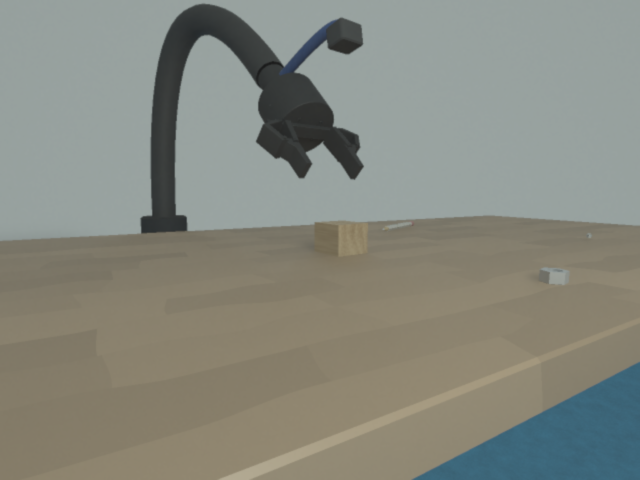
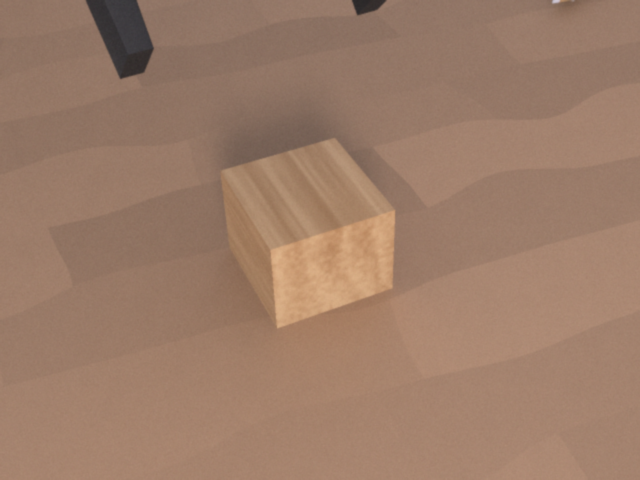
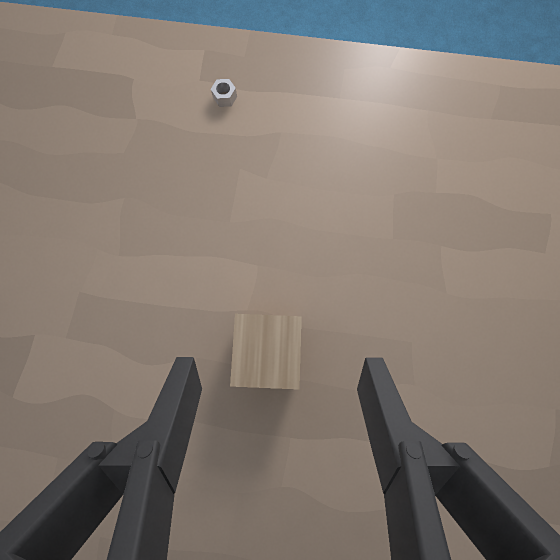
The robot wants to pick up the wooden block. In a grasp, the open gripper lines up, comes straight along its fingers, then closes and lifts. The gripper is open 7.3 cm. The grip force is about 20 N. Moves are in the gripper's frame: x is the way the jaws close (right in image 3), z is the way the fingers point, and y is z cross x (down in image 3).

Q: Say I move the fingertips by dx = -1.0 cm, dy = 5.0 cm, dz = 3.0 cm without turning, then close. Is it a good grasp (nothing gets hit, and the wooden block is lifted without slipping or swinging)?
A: No
